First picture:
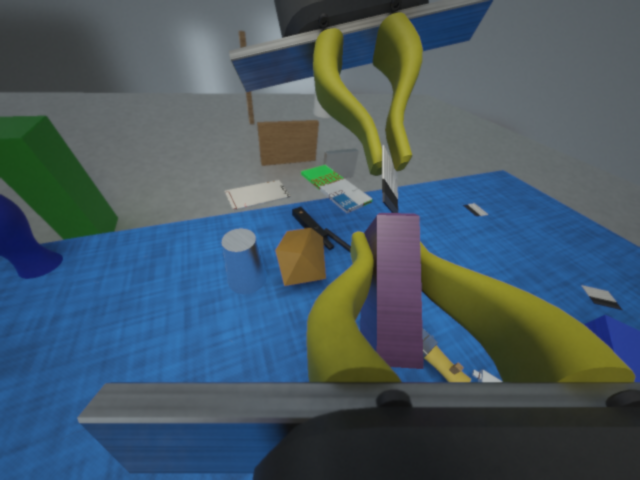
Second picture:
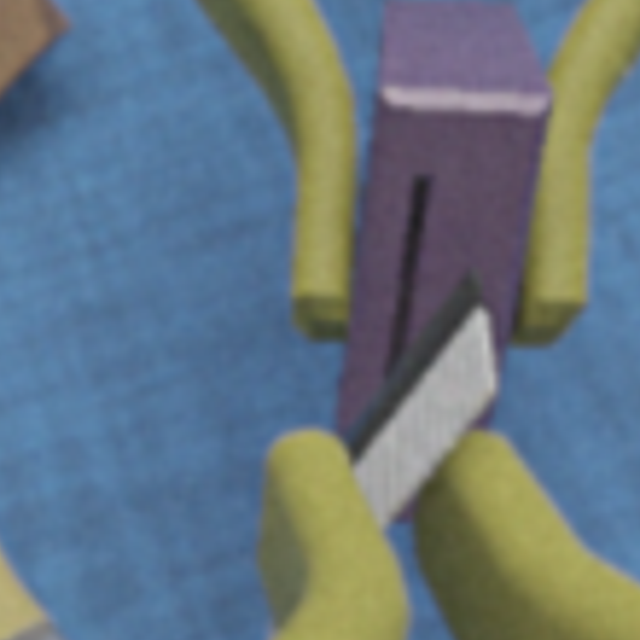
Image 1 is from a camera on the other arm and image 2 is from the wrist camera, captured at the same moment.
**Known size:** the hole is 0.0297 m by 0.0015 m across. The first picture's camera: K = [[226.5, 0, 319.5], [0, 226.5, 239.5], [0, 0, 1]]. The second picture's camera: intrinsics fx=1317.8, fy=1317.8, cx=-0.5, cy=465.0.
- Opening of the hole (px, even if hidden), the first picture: [389, 226]
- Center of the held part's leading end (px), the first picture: [391, 211]
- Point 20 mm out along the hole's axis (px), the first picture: [389, 183]
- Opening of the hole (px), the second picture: [400, 332]
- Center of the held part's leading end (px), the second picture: [376, 398]
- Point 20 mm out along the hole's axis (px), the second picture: [400, 423]
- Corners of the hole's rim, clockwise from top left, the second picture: [414, 177], [431, 178], [387, 470], [371, 469]
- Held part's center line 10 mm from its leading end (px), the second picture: [374, 447]
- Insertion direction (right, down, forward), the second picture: [0.26, -0.46, 0.85]
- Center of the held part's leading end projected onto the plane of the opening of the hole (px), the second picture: [377, 363]
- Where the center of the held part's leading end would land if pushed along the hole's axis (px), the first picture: [391, 227]
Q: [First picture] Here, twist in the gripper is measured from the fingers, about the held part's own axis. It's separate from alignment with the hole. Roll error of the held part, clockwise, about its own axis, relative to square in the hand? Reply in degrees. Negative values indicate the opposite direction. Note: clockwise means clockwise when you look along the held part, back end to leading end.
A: 26.3
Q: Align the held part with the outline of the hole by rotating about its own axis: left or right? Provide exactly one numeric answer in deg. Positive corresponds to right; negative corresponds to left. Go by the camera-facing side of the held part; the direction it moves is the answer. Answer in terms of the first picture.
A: 26.4
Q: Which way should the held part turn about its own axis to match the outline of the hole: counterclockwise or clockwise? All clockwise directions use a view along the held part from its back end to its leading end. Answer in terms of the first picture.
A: Counterclockwise
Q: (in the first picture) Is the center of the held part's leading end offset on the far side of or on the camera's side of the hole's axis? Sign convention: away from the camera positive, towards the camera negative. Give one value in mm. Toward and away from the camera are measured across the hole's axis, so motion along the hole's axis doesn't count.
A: 3.7
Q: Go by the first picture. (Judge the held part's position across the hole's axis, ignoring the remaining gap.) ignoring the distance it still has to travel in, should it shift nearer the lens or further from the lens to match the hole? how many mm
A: nearer the lens, 3.7 mm
